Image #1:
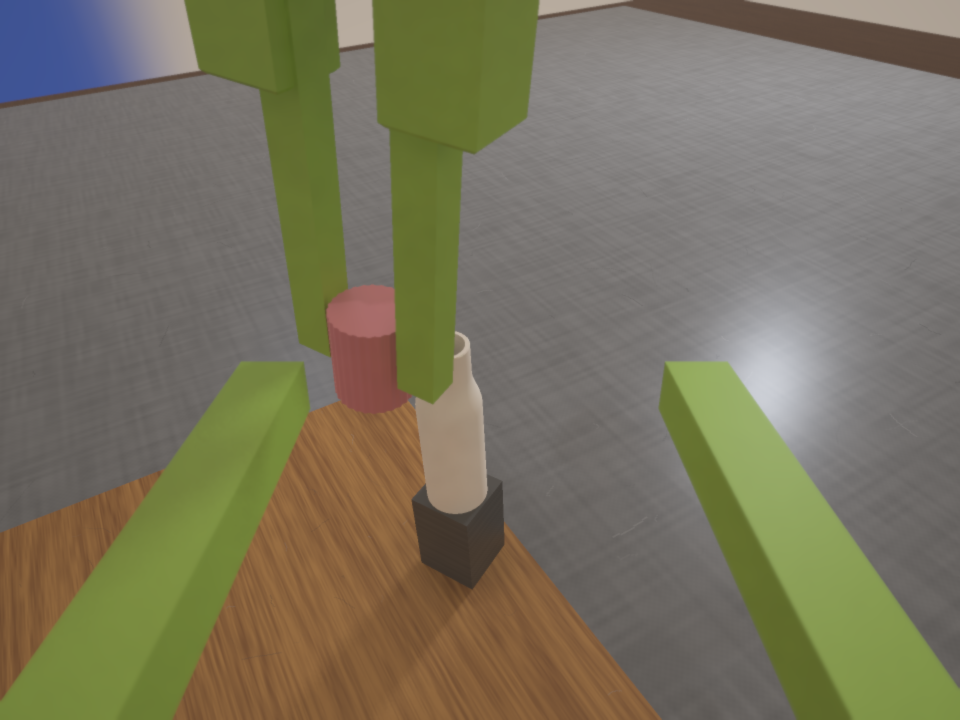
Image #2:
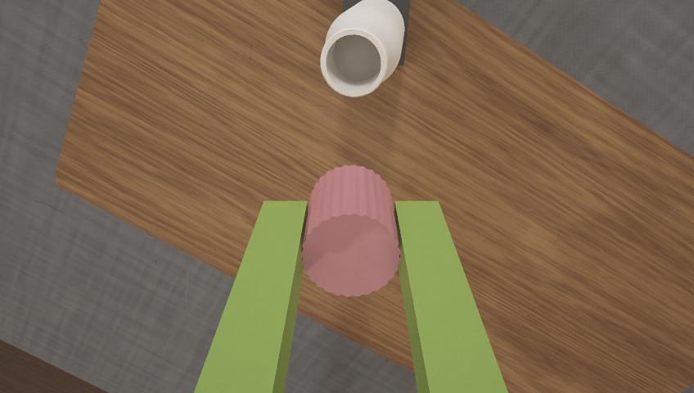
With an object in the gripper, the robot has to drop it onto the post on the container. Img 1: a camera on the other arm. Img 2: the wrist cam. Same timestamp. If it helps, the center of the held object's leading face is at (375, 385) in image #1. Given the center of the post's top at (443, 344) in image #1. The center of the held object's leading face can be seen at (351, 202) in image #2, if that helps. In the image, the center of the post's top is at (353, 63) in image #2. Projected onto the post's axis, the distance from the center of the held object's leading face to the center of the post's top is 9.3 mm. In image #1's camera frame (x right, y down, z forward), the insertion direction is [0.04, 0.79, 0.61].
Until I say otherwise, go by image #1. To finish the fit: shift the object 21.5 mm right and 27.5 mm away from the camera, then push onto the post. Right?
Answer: No. Swing the object's back end 5 deg left and 5 deg away from the camera, pivoting on its leading end. Then make that move, and push it straight on.
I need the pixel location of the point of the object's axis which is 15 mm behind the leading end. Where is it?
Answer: (373, 343)
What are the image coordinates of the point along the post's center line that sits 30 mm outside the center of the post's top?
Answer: (435, 262)
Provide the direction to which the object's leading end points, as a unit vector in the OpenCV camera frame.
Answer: [-0.06, 0.75, 0.66]
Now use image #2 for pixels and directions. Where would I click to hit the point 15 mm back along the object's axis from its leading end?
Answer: (351, 231)
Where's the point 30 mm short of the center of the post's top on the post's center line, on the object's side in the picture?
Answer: (335, 92)
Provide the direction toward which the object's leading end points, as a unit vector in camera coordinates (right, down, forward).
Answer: [0.00, -0.46, 0.89]
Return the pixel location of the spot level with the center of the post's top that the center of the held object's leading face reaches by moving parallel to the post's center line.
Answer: (354, 187)
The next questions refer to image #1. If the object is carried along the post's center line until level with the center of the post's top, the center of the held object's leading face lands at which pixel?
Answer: (380, 410)
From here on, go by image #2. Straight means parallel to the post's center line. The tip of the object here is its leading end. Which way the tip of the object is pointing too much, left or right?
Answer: It points too much to the left.
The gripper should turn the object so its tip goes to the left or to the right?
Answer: So the tip goes to the right.
